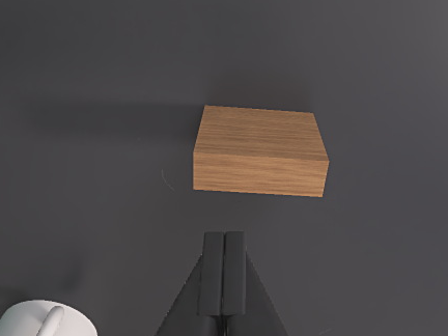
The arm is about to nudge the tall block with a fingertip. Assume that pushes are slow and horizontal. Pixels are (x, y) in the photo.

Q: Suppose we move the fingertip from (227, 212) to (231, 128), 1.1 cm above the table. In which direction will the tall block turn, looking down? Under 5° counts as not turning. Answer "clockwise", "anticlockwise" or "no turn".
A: clockwise
